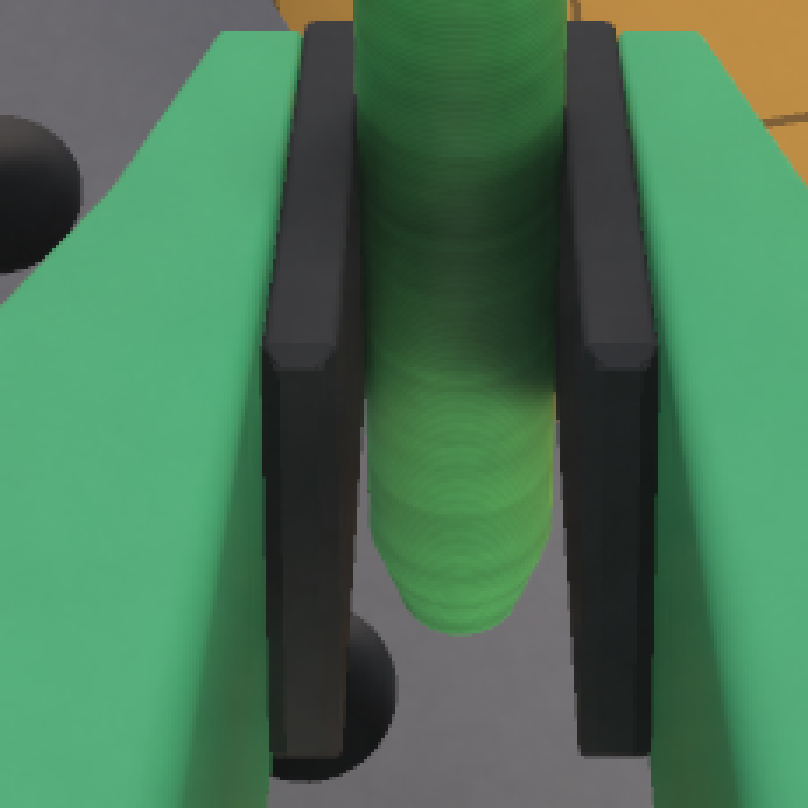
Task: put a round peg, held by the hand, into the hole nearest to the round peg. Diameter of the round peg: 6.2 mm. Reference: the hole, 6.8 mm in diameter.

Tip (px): (460, 585)
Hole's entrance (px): (305, 690)
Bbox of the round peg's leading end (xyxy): [400, 537, 519, 634]
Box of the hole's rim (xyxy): [214, 600, 397, 782]
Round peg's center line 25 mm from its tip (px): (460, 70)
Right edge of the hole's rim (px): (397, 691)
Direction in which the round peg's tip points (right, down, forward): [0.00, 0.74, 0.67]
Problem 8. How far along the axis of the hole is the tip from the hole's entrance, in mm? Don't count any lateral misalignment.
Can't tell exactly when looking along the axis: about 7 to 20 mm. A side view would help.
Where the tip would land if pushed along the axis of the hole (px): (450, 646)
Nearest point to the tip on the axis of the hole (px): (305, 631)
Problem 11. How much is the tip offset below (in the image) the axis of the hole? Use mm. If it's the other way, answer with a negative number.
-2
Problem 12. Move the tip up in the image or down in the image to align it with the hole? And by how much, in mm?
Down, 2 mm
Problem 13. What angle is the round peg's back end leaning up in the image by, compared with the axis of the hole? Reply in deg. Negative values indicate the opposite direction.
22
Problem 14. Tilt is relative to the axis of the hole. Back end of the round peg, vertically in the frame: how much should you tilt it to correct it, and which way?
22°, down
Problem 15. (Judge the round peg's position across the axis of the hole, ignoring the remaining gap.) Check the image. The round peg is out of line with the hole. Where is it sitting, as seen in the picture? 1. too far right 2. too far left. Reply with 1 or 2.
1
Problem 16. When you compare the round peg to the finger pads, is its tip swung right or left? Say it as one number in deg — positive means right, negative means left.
0
